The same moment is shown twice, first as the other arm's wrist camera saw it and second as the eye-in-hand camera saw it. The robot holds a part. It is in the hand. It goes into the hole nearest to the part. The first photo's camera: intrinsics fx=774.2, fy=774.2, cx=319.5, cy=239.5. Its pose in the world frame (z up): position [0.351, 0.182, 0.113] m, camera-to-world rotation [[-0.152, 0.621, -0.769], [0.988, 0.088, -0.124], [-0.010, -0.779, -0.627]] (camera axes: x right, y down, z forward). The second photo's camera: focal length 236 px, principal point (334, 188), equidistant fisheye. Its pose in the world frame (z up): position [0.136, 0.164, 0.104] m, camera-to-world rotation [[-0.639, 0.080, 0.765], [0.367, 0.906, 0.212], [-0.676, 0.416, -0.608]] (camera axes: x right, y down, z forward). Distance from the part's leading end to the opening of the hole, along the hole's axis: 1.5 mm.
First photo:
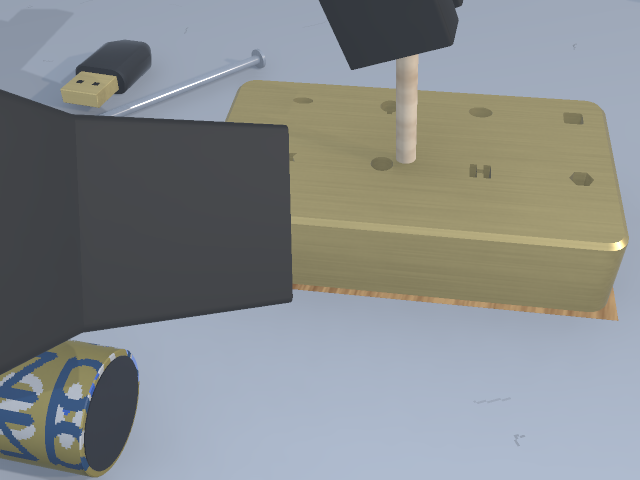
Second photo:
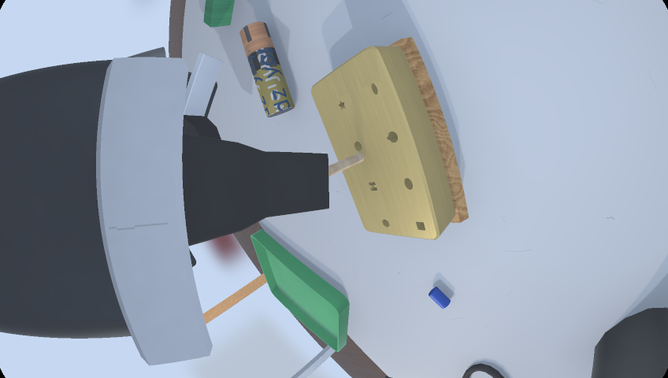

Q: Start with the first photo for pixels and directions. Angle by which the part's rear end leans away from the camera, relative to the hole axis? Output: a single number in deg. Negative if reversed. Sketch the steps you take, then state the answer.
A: If it were straight, the part would be seen about 52° from end-on
It's seen about 54° from end-on
Its rear end leans 54 - 52 = 2° away from the camera, so its tip points toward the camera
So: 2
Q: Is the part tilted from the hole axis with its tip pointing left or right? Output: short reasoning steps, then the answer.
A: Tip at (405, 157)
20 mm back along its center line: (407, 74)
If it were straight, that would be at (411, 76)
The difference has a component of 4.4 px left
At about 5.13 px/mm, that's 4.4 / 5.13 = 0.9 mm
Its rear end leans asin(0.9 / 20) = 3° that way, so its tip points right
So: right
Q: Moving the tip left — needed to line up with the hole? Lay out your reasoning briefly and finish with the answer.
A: Tip at (405, 157), hole at (381, 163)
Gap along the axis ≈ 1.5 mm
Pushed straight in, it lands at (405, 163)
Its miss has a component of 23.5 px right
Scale that way ≈ 4.67 px/mm
Offset = 23.5 / 4.67 = 5.0 mm
So: yes
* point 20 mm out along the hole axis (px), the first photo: (385, 83)
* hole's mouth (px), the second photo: (358, 146)
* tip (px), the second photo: (360, 156)
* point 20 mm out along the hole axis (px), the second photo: (326, 161)
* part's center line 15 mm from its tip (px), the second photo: (337, 167)
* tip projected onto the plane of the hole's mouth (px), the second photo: (362, 155)
